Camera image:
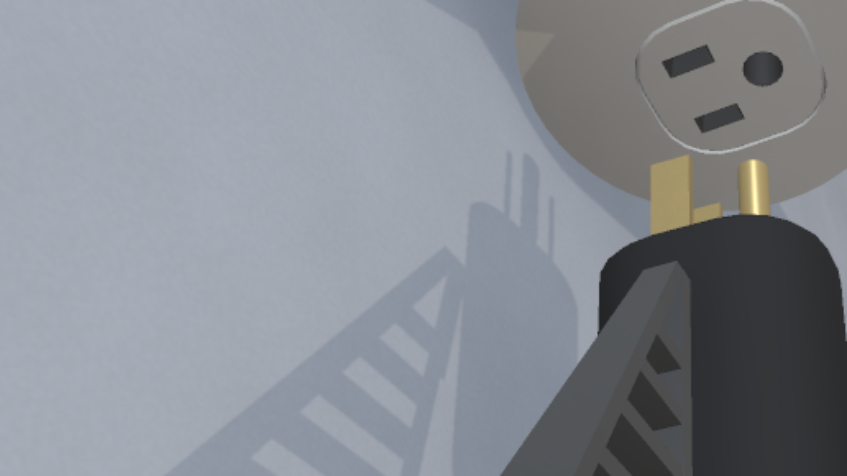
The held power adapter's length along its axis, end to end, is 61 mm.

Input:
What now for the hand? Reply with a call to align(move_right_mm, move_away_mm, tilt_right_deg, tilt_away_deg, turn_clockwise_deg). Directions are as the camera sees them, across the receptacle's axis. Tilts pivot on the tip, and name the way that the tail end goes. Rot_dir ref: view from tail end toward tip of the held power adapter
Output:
align(2.0, -0.5, -2, -9, -2)
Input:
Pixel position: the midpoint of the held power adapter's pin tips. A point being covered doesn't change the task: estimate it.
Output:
[717, 177]
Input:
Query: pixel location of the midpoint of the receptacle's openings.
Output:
[731, 81]
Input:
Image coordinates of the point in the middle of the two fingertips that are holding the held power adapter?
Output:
[722, 362]
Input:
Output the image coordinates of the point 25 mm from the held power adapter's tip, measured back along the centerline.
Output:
[721, 312]
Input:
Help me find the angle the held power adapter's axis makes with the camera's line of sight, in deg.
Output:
51°
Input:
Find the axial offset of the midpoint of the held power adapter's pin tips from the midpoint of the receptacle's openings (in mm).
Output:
23.8 mm
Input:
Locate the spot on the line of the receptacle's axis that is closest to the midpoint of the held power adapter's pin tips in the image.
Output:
[730, 175]
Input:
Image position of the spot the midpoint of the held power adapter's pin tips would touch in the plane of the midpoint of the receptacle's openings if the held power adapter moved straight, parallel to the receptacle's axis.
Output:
[719, 83]
